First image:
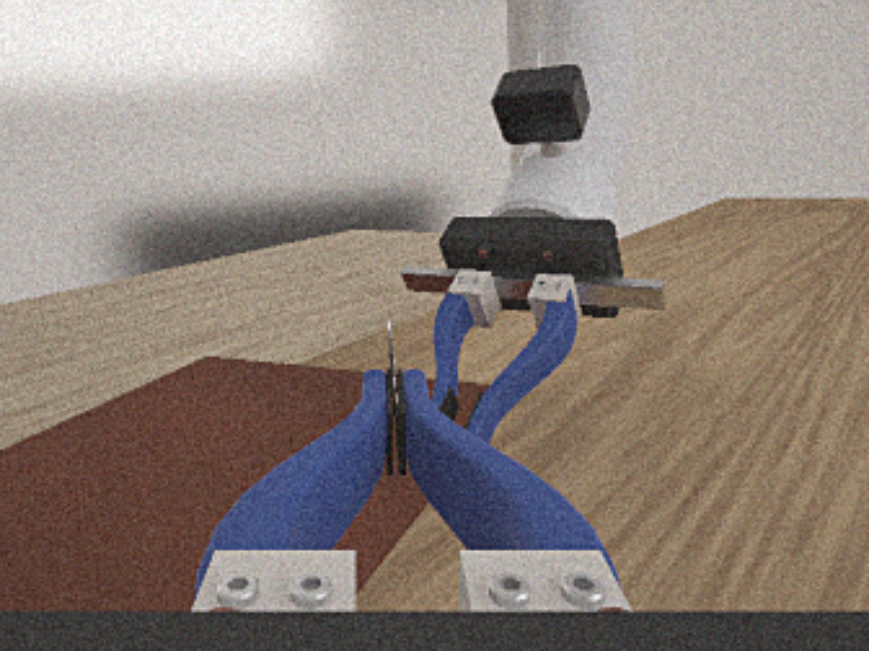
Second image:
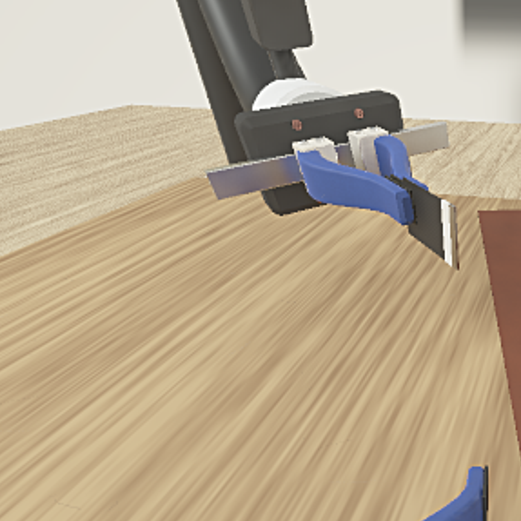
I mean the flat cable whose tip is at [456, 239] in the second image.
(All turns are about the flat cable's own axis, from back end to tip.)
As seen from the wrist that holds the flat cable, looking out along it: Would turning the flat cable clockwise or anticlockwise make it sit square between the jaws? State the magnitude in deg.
5° clockwise
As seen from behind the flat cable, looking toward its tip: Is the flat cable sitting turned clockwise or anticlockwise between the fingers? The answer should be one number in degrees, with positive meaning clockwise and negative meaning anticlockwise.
-5
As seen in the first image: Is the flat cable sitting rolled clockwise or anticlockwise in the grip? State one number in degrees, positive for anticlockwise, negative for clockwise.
5
